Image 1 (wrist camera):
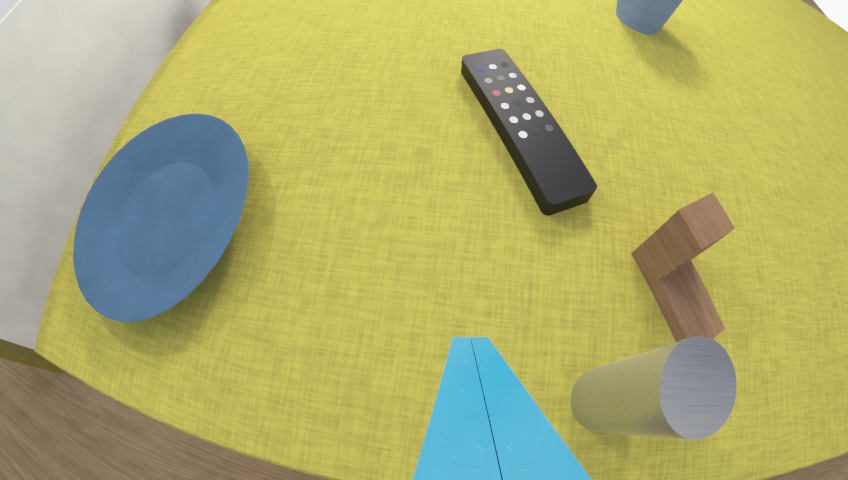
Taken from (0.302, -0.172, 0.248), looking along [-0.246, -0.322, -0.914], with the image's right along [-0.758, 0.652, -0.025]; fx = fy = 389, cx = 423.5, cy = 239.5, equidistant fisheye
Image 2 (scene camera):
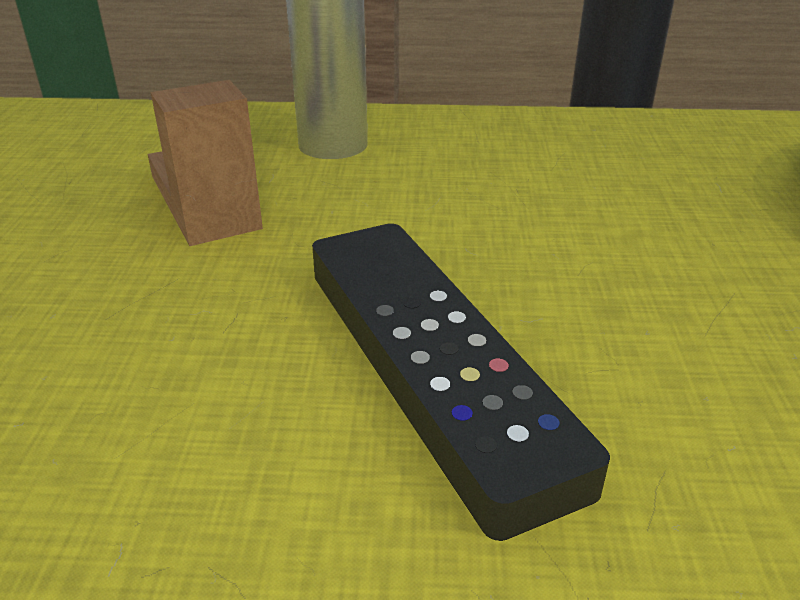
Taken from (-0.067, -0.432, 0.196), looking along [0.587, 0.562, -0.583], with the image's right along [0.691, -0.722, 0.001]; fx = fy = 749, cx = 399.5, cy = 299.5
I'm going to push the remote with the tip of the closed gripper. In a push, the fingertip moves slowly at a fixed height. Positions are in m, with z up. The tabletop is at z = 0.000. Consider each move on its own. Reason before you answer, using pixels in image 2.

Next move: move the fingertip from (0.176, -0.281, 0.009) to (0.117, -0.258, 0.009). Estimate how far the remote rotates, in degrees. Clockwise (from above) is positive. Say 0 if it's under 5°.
Center of mass: (433, 348)
Path: (531, 274) to (404, 309)
Looking along the push, its line passes 0.028 m right of the center of mass.
Pushing on the right turns it counterclockwise.
Answer: -17

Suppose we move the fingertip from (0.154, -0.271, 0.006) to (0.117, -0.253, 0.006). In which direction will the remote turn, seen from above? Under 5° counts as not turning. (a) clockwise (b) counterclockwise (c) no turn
Center of mass: (433, 348)
Path: (482, 293) to (393, 311)
Looking along the push, its line passes 0.032 m right of the center of mass.
Pushing on the right turns it counterclockwise.
Answer: b

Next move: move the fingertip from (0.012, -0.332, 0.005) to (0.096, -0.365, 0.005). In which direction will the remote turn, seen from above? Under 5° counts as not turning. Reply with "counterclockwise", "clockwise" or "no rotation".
Center of mass: (433, 348)
Path: (339, 583) to (594, 481)
Looking along the push, its line passes 0.079 m right of the center of mass.
Pushing on the right turns it counterclockwise.
Answer: counterclockwise

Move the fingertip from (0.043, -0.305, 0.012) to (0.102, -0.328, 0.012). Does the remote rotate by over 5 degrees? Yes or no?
Center of mass: (433, 348)
Path: (350, 459) to (517, 402)
Looking along the push, its line passes 0.043 m right of the center of mass.
Pushing on the right turns it counterclockwise.
Answer: Yes
